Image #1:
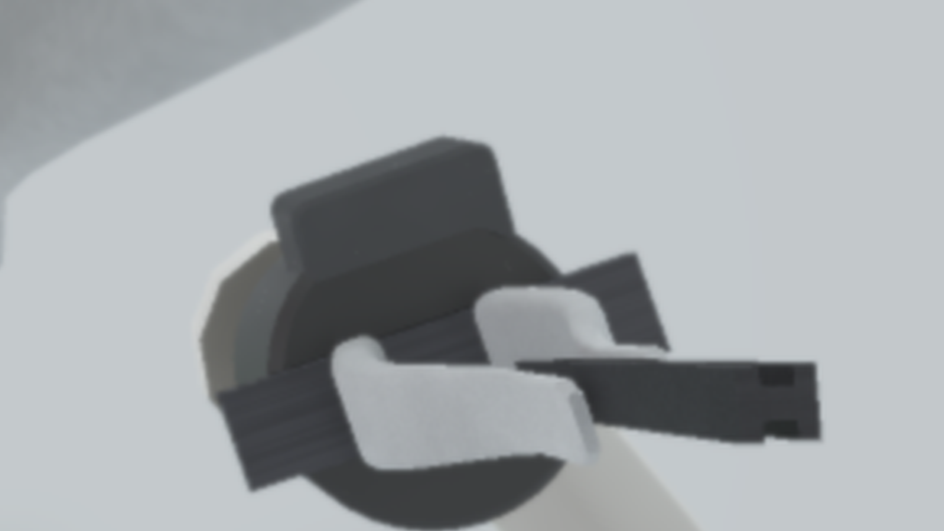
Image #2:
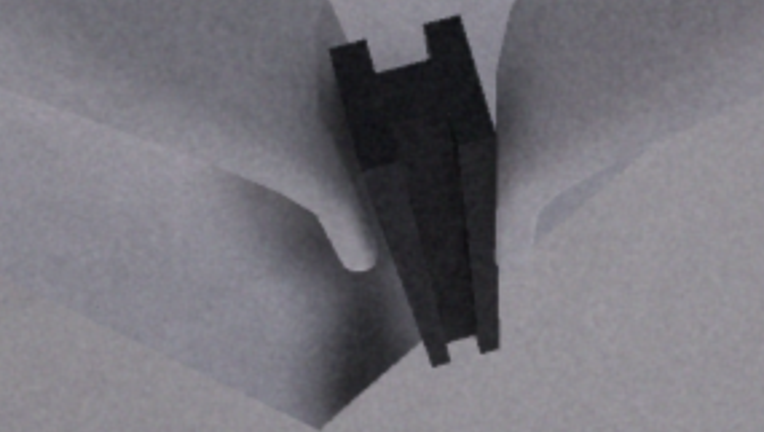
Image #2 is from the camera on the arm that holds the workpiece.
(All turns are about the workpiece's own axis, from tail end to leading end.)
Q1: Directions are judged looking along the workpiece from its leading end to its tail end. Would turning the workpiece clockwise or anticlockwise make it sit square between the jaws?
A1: anticlockwise
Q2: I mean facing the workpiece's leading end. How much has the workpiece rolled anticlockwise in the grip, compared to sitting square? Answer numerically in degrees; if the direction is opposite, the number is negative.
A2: -16
